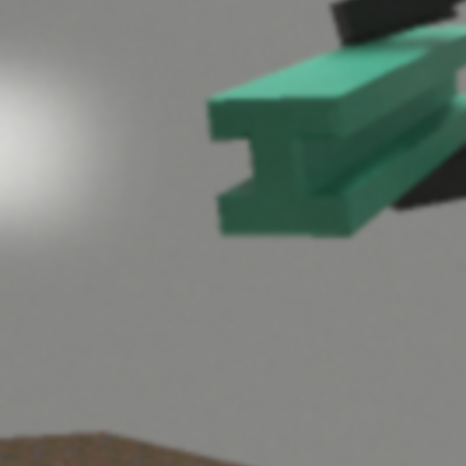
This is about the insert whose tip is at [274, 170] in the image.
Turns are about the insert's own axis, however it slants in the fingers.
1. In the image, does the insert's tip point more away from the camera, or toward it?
Toward
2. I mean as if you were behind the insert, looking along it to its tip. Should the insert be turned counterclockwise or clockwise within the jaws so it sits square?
Clockwise
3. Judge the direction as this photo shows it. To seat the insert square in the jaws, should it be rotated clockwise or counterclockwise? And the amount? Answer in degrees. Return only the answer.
11° counterclockwise
